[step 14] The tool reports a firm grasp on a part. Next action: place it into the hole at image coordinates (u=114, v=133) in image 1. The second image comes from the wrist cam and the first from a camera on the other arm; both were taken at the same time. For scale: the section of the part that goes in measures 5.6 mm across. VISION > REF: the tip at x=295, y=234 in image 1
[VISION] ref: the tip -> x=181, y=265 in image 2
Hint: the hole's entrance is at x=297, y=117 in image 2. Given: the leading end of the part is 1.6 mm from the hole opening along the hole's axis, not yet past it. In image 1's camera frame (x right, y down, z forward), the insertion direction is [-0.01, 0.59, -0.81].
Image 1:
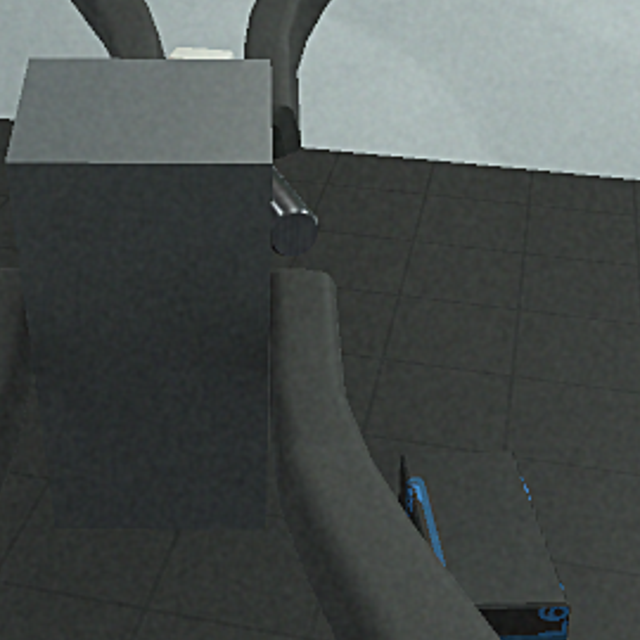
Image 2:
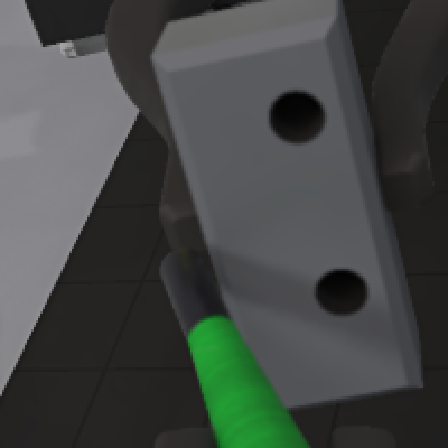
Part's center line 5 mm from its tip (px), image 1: x=279, y=213
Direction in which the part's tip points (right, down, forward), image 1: [0.30, 0.32, -0.90]
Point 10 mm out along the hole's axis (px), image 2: x=292, y=149
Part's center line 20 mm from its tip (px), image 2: x=229, y=374
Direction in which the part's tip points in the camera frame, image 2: [-0.34, -0.55, 0.76]
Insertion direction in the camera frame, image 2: [0.02, -0.41, 0.91]
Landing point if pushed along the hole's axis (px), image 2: x=183, y=259
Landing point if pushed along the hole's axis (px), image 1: x=295, y=245
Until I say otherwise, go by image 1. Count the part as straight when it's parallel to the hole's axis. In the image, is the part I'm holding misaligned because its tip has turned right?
Yes
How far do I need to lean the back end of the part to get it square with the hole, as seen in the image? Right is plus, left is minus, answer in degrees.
17°
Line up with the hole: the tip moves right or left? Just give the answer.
Left
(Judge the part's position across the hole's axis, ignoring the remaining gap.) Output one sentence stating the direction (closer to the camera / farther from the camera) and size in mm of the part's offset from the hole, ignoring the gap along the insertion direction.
The part is 14 mm farther from the camera.
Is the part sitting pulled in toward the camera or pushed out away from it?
Pushed out away from the camera, 14 mm.
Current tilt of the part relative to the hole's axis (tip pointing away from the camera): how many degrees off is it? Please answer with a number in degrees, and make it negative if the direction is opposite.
-17
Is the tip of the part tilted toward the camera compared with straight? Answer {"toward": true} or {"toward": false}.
{"toward": true}
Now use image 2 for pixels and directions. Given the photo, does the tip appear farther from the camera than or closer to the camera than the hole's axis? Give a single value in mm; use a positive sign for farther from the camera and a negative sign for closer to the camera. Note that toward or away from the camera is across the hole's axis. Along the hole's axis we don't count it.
+21
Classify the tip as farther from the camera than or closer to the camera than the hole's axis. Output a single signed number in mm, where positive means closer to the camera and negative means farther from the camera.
-21
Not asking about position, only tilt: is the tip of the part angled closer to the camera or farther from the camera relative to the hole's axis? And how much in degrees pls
7° closer
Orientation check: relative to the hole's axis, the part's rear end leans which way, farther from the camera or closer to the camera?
Farther
